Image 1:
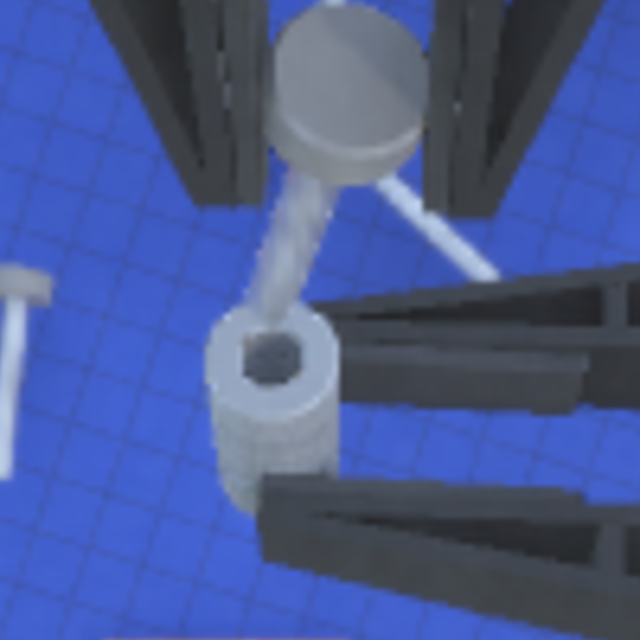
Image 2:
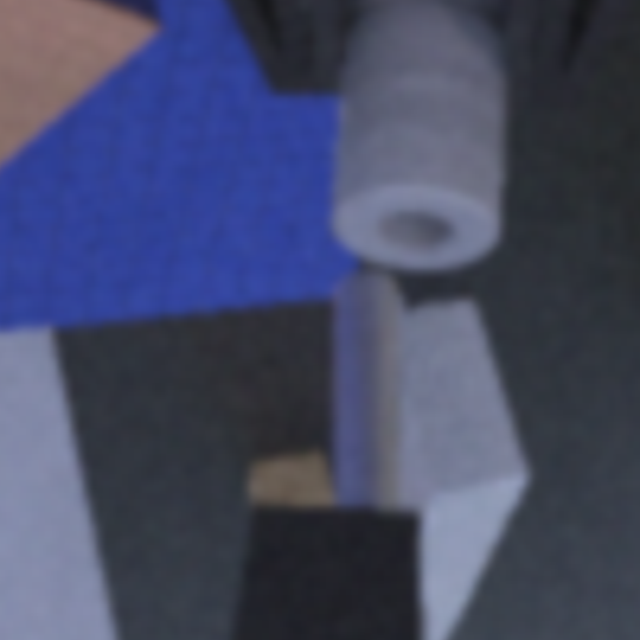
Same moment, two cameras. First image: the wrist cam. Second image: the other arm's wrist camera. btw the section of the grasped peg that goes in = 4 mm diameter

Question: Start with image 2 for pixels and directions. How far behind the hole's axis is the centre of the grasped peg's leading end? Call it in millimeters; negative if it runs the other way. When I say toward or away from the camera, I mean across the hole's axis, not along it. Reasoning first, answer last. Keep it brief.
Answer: Image 2: tip at x=367, y=289, hole at x=414, y=233
Image 1: tip at x=271, y=299, hole at x=271, y=356
Let g be the gap along the axis, d the offset away from image 2's camera, and s the offset to the right in image 2
s ≈ -2.8 mm
In image 2 it looks 3.9 mm out along the axis: 0.88 g + 0.47 d + 0.01 s = 3.9
In image 1 it looks 0.3 mm across the axis (right is positive): -0.98 d - 0.19 s = 0.3
Solving: g = 4.3 mm, d = 0.2 mm
=> 0.2
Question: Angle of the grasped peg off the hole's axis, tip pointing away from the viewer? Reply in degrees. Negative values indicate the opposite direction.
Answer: 11
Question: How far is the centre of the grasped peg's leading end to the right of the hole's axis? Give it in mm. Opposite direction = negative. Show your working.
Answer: Tip at x=367, y=289, hole at x=414, y=233
Gap along the axis ≈ 4.3 mm
Pushed straight in, it lands at x=371, y=231
Its miss has a component of 42.9 px to the left
Scale that way ≈ 15.06 px/mm
Offset = 42.9 / 15.06 = 2.8 mm
=> -2.8
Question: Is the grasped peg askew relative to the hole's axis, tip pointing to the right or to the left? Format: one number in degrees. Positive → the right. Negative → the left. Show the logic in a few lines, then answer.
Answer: Tip at x=367, y=289
10 mm back along its center line: x=368, y=416
If it were straight, that would be at x=357, y=430
The difference has a component of 9.9 px to the right
At about 15.83 px/mm, that's 9.9 / 15.83 = 0.6 mm
Its tail end leans asin(0.6 / 10) = 3° that way, so its tip points to the left
=> -3
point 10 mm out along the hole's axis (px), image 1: x=266, y=295
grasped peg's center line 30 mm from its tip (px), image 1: x=340, y=110
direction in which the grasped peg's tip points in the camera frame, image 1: [-0.21, 0.27, 0.94]
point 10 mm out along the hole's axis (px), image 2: x=405, y=370
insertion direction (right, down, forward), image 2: [0.05, -0.93, 0.37]
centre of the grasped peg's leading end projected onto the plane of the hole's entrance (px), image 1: x=273, y=325
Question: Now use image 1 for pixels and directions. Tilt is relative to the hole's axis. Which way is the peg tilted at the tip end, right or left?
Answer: Left
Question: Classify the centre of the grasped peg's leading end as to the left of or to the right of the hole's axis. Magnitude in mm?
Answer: right, 0.3 mm
